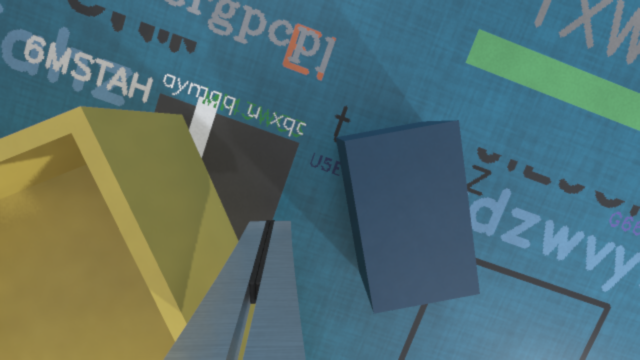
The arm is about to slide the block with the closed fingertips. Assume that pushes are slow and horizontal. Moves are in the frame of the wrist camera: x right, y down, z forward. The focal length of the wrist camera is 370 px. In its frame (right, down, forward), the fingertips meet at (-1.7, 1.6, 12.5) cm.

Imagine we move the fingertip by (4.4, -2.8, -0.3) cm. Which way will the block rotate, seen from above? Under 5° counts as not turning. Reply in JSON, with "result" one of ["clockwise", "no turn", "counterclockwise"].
{"result": "clockwise"}

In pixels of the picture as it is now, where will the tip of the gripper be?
(402, 145)

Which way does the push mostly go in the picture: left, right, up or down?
right

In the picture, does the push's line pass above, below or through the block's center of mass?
Above it

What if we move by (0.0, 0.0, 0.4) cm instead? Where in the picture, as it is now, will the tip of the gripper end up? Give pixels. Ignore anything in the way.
(272, 226)

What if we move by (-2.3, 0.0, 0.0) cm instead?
(203, 227)
